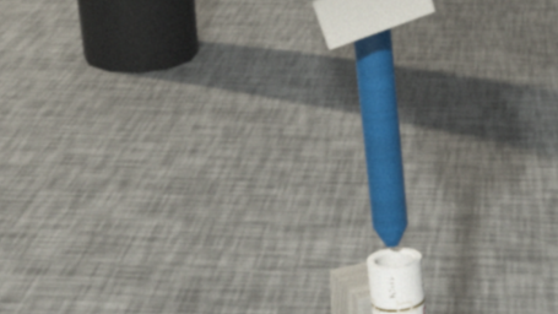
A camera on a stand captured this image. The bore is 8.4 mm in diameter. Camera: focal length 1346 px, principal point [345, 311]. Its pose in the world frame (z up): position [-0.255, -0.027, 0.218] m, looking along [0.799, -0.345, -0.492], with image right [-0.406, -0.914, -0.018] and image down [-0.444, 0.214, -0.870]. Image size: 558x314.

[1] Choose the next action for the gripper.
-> It's lined up and straight, so guide it straight in.

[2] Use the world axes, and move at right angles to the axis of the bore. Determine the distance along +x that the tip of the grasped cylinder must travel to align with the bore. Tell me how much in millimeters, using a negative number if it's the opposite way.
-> 0.1

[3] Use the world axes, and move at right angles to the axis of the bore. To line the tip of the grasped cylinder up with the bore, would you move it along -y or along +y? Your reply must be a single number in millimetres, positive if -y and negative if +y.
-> 0.2

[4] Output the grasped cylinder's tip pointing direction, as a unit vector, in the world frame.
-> [-0.12, -0.04, -0.99]

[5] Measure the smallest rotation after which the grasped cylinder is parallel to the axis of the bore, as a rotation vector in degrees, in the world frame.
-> [0, -1, 0]
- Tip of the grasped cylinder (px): [392, 244]
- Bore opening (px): [394, 258]
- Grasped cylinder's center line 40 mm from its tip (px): [374, 63]
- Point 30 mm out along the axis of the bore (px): [381, 126]
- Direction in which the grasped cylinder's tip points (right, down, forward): [0.10, 0.91, 0.41]

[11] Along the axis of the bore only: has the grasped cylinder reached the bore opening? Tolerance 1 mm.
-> No
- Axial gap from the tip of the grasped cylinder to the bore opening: 3.3 mm
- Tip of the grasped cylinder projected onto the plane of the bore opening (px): [393, 258]
